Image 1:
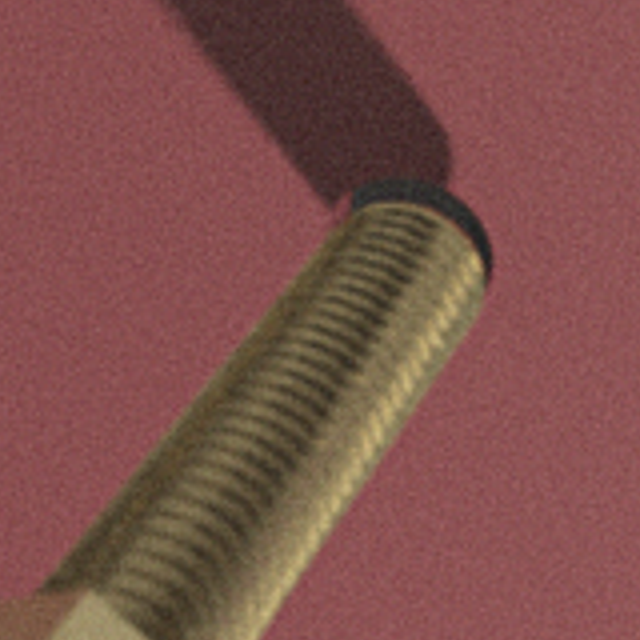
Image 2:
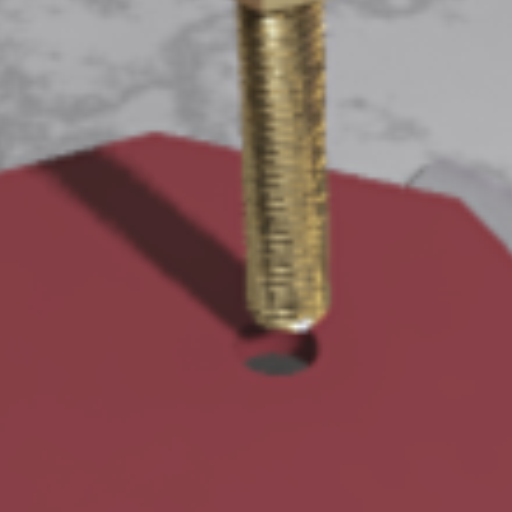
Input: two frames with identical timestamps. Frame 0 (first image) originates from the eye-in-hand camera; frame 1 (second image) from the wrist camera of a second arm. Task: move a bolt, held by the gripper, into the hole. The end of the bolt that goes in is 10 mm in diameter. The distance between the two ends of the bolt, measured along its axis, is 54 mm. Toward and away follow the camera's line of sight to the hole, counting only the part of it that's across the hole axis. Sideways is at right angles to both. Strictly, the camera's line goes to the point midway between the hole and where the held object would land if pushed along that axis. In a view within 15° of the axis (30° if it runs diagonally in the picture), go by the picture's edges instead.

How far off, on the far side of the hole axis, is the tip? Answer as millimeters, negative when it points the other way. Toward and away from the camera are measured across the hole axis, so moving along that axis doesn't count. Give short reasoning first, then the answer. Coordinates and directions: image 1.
Image 1: tip at (407, 270), hole at (408, 252)
Image 2: tip at (288, 304), hole at (276, 346)
Let g be the gap along the axis, d the offset away from image 1's camera, and s the offset to the right in image 1
s ≈ 0.5 mm
In image 1 it looks 1.0 mm out along the axis: 0.52 g + 0.85 d = 1.0
In image 2 it looks 5.0 mm out along the axis: 0.75 g - 0.62 d - 0.23 s = 5.0
Solving: g = 5.2 mm, d = -2.0 mm
So: -2.0
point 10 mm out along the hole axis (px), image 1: (362, 329)
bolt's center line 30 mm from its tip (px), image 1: (205, 541)
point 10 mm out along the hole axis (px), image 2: (280, 281)
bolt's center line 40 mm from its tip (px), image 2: (280, 22)
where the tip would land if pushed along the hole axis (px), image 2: (286, 337)
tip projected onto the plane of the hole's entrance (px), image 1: (430, 232)
